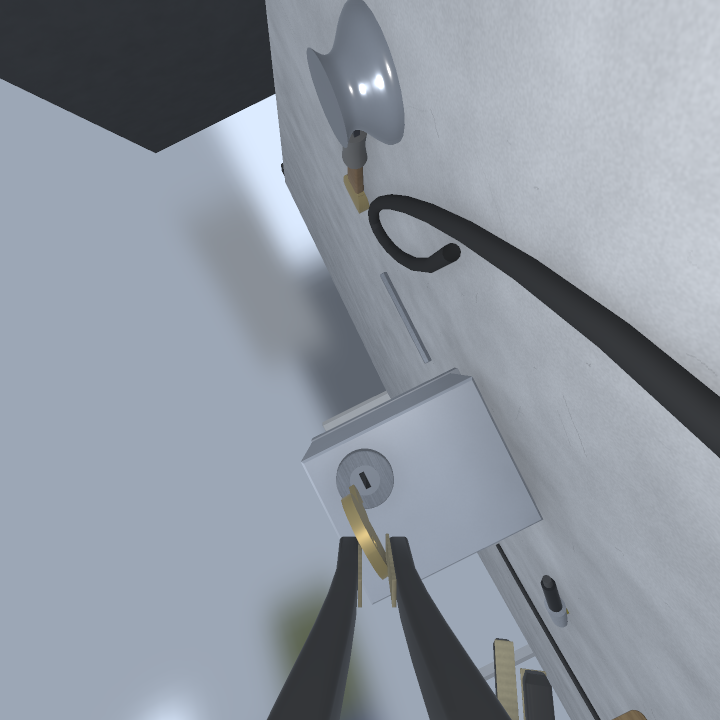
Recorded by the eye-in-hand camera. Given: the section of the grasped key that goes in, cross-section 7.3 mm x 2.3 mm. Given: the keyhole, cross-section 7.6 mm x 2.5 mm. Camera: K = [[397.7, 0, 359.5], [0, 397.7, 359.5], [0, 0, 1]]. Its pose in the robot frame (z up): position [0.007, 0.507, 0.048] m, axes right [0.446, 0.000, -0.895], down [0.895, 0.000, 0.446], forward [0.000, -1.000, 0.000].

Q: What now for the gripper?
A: Tilt the grasped key's back end 5° left and 3° away from the camera, pivoting on its tip. Roll it 3° clockwise, as seen from its back end. Move the grasped key 4 mm right and 1 mm towards the camera. Then guide it straight in.
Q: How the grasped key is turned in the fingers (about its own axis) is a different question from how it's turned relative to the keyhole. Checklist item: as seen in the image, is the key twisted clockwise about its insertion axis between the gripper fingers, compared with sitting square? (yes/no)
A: No
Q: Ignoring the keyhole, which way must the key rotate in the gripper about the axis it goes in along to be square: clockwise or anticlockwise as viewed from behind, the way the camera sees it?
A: clockwise
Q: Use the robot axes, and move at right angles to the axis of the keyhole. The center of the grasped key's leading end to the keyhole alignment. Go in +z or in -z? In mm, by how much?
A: 4 mm -z
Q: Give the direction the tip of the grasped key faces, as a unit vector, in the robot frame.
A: [0.00, -1.00, 0.10]
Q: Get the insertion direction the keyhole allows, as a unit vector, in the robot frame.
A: [0.00, -1.00, 0.00]
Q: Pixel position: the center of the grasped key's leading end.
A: (355, 491)
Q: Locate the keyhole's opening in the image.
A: (365, 480)
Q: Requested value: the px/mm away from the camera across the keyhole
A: 2.3
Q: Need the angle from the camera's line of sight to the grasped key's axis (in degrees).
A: 16
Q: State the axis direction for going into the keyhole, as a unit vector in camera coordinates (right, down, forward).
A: [0.00, 0.00, 1.00]
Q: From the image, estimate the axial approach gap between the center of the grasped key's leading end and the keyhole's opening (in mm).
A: 10
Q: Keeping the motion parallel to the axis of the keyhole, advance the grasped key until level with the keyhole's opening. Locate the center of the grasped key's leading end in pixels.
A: (355, 483)
